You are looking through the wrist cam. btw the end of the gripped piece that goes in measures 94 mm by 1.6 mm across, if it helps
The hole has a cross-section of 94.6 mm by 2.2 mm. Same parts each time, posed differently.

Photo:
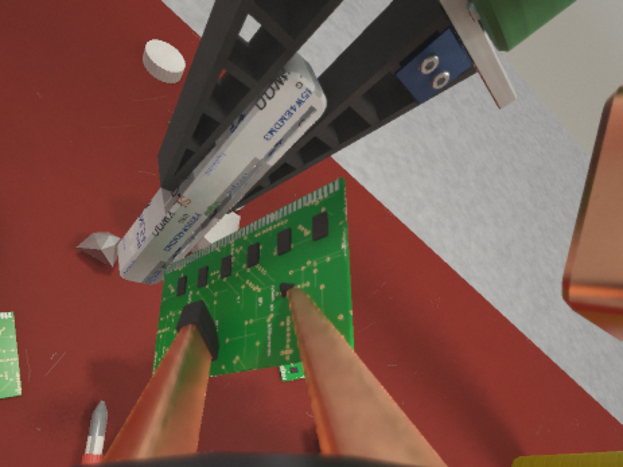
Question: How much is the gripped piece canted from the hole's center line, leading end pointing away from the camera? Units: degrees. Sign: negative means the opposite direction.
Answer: -5
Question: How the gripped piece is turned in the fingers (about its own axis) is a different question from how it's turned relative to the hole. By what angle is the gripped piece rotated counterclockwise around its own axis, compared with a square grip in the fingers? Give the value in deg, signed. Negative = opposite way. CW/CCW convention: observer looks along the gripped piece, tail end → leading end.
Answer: 29
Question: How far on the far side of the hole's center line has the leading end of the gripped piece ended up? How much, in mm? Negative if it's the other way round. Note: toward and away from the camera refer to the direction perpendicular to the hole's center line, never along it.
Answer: 2.2
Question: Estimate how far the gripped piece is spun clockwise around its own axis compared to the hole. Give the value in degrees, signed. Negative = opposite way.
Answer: 4

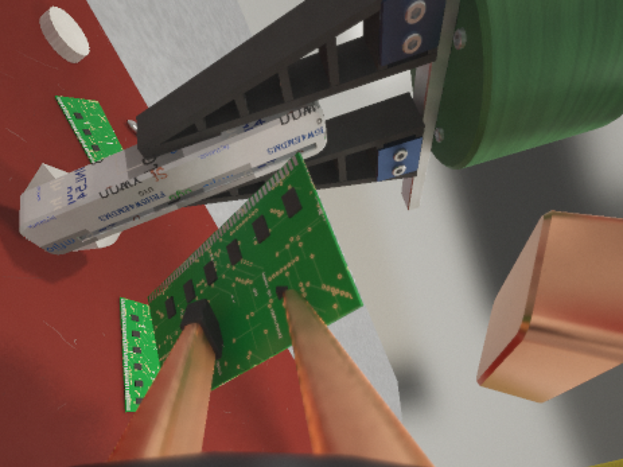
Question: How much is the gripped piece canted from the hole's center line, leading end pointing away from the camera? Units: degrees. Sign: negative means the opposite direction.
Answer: -3
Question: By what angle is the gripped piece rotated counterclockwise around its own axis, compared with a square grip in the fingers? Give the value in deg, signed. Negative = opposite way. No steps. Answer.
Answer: 32
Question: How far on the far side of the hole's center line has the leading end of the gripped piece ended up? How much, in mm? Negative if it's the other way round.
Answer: 10.7
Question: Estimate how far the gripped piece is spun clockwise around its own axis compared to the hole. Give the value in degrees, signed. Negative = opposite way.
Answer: -32

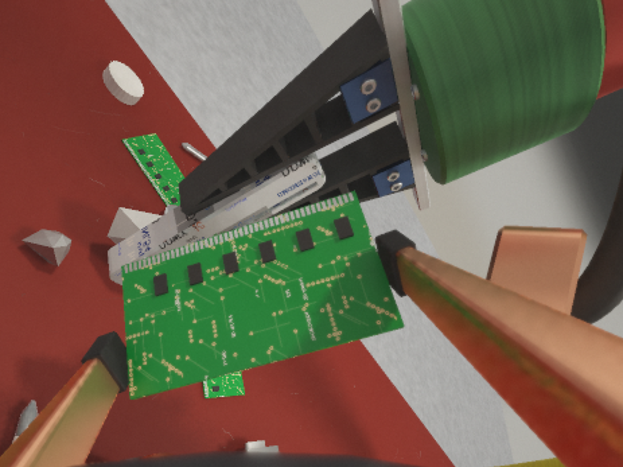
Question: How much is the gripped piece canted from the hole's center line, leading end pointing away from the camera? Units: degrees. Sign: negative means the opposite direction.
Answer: -2
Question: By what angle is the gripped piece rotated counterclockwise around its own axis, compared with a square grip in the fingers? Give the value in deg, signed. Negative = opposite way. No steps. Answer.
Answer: 0
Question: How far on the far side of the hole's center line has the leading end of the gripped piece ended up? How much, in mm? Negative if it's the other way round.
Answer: -29.4
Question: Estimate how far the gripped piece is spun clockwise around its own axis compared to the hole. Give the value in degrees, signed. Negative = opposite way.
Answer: 13

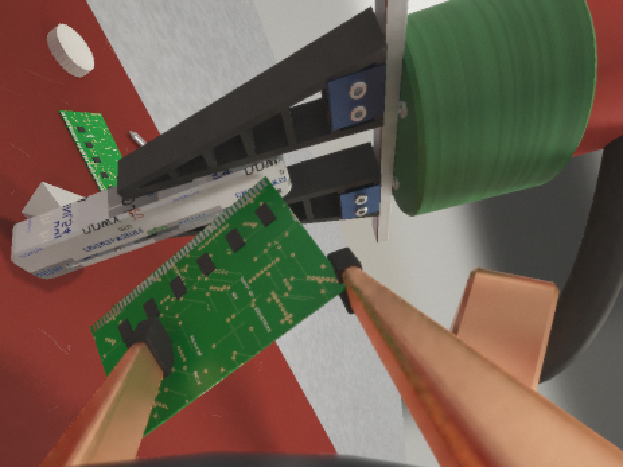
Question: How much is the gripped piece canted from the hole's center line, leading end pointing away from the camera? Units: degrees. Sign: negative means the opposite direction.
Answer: 6
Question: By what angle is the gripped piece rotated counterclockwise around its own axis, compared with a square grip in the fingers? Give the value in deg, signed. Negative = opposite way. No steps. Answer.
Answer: 13
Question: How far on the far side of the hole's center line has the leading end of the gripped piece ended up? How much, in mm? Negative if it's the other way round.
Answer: -0.1
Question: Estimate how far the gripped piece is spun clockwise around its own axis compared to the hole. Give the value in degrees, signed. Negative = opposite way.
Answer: -13

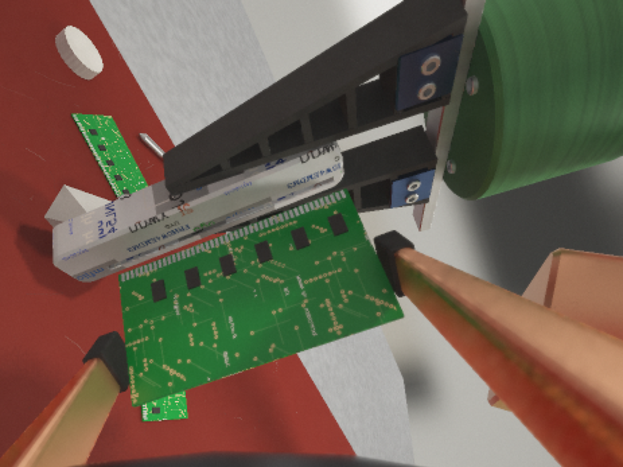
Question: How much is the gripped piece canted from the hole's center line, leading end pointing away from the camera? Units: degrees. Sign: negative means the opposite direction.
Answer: 0
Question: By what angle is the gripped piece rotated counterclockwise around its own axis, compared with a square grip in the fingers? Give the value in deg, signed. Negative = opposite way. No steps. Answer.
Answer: 0
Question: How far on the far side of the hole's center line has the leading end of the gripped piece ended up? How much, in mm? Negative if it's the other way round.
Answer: 0.2
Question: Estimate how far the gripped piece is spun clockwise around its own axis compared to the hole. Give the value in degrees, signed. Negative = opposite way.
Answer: 1

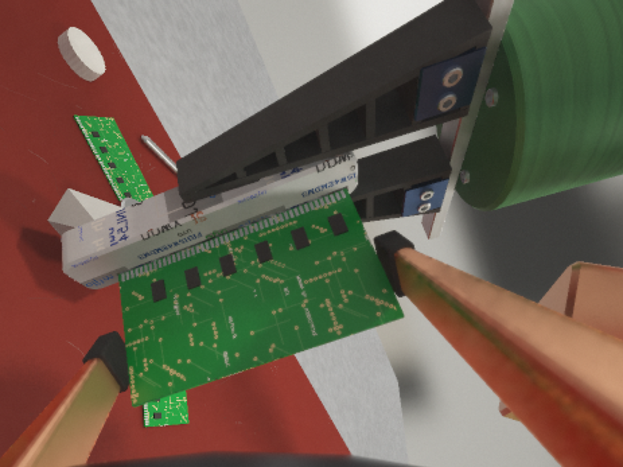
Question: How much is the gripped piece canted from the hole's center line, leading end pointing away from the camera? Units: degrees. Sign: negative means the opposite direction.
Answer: 0
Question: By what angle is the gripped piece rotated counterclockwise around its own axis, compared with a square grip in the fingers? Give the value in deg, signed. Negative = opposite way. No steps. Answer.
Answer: 0
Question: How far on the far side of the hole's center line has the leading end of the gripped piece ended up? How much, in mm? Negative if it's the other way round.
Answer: 0.0
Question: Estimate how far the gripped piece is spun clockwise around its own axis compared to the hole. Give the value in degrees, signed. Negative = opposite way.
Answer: 0

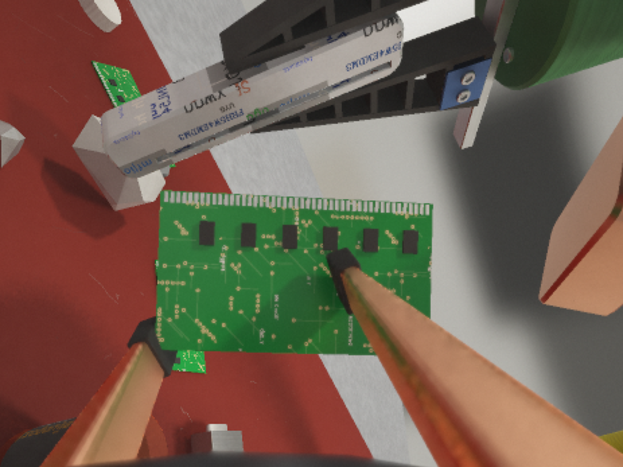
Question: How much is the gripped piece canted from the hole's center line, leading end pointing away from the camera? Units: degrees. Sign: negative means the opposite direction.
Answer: -19
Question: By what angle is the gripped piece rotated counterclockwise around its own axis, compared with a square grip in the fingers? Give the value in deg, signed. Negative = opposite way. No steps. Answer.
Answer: -11
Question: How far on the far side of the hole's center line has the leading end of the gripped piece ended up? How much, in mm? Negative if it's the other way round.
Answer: 3.0
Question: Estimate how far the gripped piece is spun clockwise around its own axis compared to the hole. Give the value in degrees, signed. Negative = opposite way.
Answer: 15

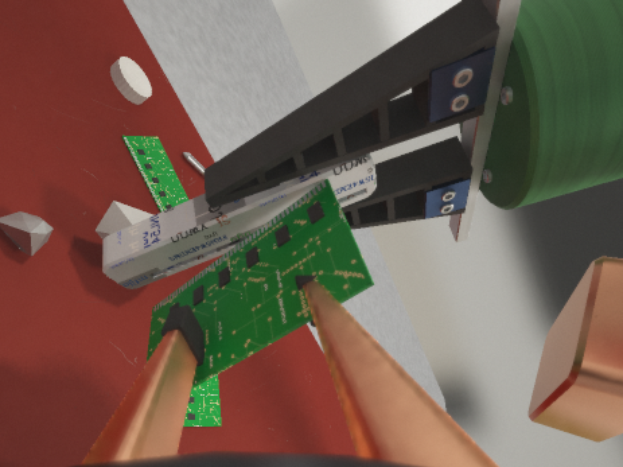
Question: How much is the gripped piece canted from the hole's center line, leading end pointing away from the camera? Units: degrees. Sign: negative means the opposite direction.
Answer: 13
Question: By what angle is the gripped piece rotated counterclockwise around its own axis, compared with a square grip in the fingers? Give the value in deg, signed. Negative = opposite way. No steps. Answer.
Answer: 20
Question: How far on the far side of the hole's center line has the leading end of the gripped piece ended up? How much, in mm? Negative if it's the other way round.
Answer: 2.2
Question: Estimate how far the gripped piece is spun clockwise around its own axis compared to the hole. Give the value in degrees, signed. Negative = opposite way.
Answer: -16
